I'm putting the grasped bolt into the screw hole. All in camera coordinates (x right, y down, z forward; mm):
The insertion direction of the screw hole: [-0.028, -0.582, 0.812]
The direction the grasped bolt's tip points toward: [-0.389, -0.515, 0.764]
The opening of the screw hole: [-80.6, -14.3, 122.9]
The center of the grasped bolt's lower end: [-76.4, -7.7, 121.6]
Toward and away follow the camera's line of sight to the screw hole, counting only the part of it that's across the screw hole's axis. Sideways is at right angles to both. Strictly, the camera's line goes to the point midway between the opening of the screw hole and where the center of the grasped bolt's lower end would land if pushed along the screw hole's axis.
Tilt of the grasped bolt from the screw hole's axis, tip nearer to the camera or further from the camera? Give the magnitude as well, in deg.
further, 18°

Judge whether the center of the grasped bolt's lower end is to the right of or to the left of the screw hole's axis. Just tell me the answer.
right

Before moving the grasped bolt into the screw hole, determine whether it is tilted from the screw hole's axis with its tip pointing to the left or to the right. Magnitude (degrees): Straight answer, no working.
left, 12°
